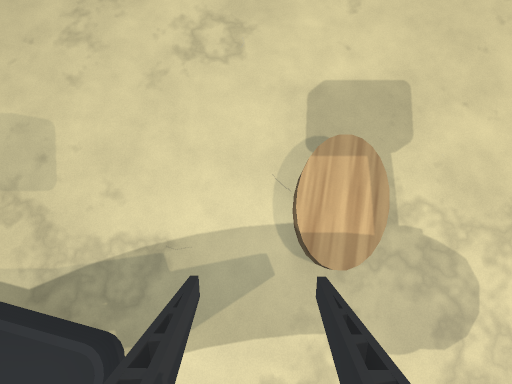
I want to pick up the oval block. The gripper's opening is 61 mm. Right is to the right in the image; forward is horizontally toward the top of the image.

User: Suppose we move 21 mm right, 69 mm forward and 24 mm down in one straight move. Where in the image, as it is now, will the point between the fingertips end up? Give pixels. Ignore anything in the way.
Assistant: (288, 173)

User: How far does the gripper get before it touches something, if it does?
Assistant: About 39 mm
